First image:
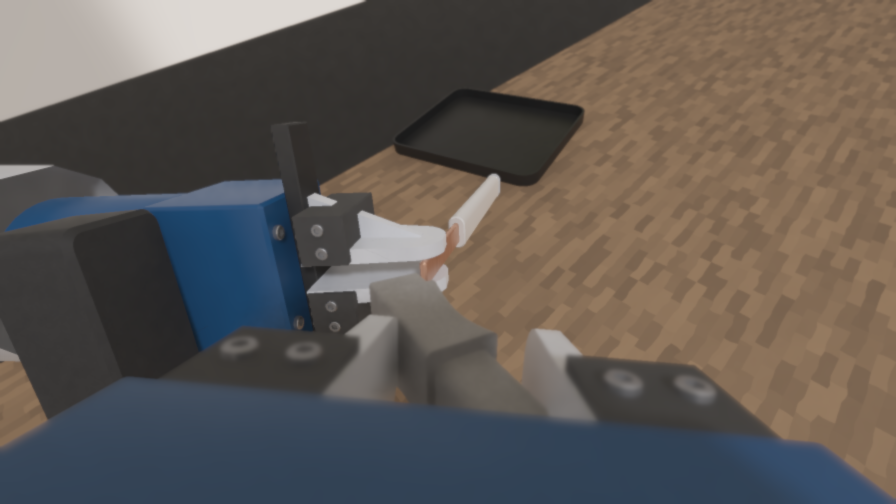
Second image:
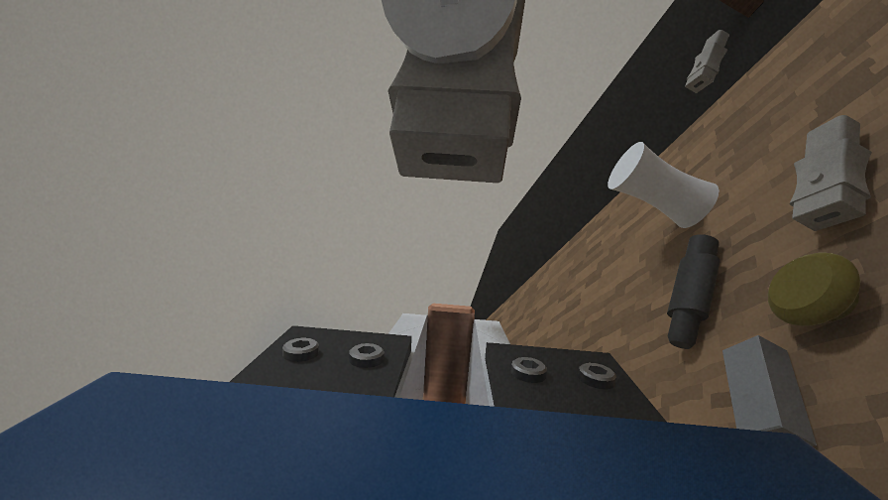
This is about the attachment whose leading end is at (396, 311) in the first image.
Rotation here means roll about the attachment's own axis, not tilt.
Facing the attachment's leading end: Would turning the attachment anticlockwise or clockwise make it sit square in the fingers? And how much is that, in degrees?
4 degrees anticlockwise

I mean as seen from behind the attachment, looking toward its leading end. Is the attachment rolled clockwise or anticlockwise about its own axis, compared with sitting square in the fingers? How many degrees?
4 degrees anticlockwise

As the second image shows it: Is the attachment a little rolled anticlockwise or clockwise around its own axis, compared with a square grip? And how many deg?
4 degrees clockwise
